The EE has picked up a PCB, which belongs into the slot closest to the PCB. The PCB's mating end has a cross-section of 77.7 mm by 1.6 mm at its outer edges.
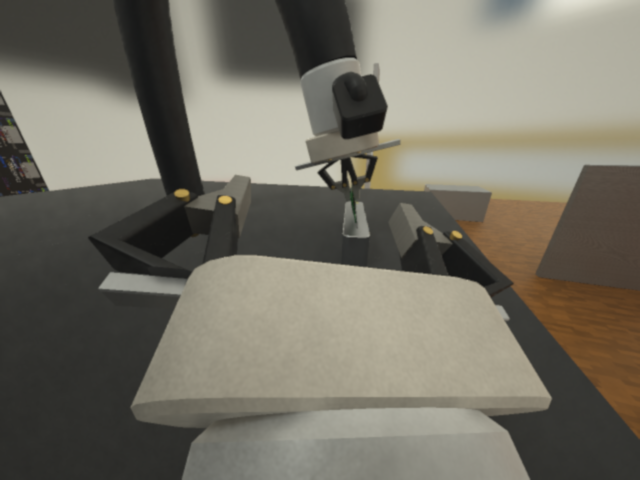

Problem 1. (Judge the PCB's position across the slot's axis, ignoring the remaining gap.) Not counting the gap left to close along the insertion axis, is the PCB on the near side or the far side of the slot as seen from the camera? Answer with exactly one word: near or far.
far
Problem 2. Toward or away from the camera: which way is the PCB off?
Away from the camera
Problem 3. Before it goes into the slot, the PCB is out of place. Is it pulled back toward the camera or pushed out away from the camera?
Pushed out
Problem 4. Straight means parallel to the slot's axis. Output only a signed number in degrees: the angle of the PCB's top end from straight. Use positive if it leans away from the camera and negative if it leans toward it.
-6
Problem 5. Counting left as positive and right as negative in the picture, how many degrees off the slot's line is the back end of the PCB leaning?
13°
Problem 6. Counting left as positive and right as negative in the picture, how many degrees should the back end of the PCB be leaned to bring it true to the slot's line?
-13°
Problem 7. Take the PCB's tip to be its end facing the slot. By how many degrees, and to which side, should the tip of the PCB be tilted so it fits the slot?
13° to the left
